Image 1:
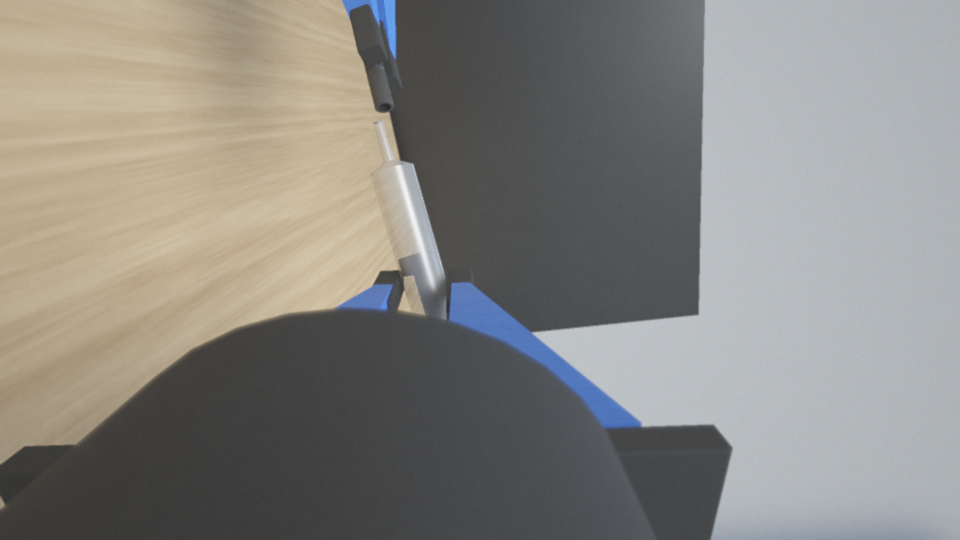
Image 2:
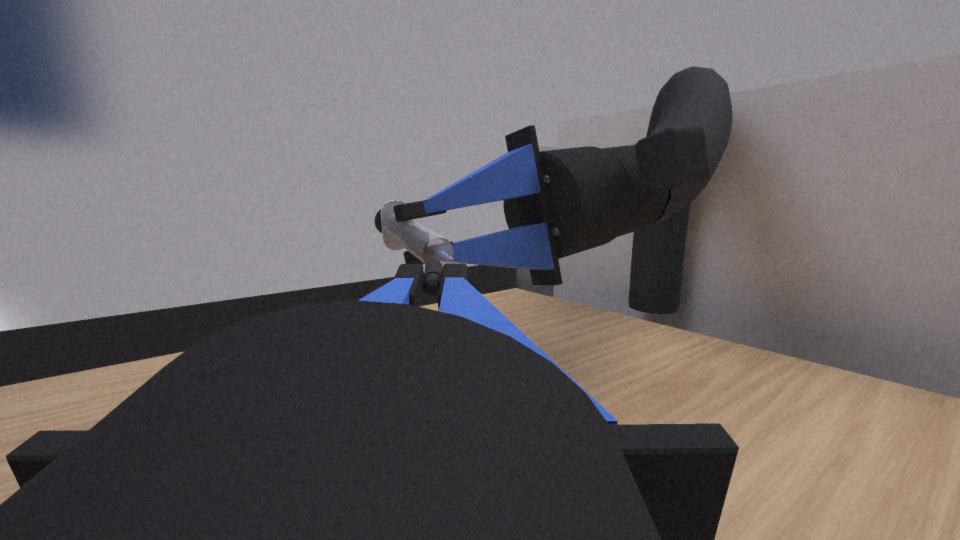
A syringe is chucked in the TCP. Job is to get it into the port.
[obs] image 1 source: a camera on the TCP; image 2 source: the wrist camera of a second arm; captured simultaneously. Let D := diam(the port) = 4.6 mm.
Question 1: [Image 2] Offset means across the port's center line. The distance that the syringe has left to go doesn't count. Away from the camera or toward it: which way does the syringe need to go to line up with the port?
toward
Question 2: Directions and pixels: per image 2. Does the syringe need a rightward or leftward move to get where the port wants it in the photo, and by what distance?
Leftward, 7.7 mm
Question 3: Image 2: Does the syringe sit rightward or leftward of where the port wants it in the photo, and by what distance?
Rightward, 7.7 mm
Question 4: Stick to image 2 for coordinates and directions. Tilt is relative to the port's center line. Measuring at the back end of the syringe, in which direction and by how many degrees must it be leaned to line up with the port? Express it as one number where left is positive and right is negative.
-21°
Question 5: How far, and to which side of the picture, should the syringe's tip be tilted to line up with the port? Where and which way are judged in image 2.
21° to the left
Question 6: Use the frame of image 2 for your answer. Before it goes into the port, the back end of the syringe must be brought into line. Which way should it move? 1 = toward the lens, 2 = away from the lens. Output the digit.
1
